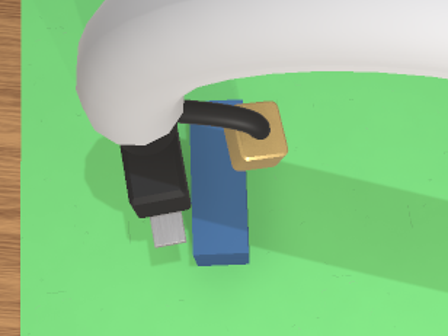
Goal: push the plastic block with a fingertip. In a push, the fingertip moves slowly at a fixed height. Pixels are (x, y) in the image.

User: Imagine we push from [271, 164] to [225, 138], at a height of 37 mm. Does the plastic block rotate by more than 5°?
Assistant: Yes
